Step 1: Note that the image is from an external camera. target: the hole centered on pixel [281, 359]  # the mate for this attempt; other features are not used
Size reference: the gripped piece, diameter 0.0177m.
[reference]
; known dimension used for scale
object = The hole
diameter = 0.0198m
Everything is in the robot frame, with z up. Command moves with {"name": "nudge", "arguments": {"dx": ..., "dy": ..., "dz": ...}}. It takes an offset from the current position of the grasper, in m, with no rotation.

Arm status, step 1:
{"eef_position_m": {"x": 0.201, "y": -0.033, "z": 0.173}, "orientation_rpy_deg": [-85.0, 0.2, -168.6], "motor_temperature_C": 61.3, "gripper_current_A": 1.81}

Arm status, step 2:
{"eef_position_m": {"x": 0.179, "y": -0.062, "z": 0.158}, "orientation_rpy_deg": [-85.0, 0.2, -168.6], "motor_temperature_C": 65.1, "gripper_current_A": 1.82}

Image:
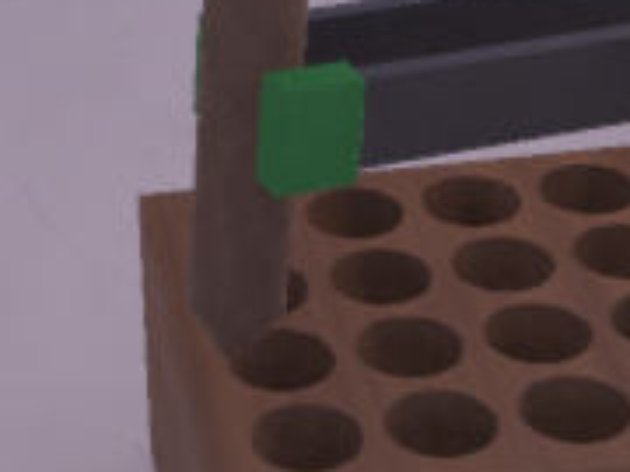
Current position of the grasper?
{"x": 0.179, "y": -0.062, "z": 0.158}

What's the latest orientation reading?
[-85.0, 0.2, -168.6]

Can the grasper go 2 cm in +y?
{"name": "nudge", "arguments": {"dx": 0.000, "dy": 0.020, "dz": 0.000}}
